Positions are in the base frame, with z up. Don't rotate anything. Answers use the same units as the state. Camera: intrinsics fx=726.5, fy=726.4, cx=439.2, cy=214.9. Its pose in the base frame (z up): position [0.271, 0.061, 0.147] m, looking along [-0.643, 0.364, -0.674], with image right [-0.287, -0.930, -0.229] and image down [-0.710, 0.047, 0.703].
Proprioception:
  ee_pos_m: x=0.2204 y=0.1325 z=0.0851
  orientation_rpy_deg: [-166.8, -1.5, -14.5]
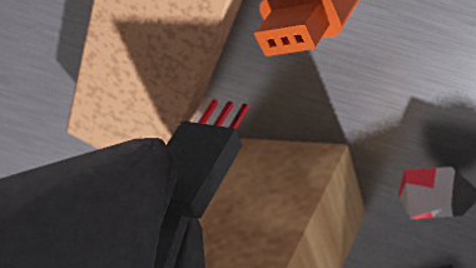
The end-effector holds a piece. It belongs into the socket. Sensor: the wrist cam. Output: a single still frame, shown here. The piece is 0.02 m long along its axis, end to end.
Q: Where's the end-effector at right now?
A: x=0.2204 y=0.1325 z=0.0851
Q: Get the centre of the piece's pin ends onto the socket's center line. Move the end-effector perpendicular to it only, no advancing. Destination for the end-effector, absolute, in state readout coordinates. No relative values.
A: x=0.2221 y=0.1281 z=0.0851
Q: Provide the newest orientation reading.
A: [-166.8, -1.5, -14.5]
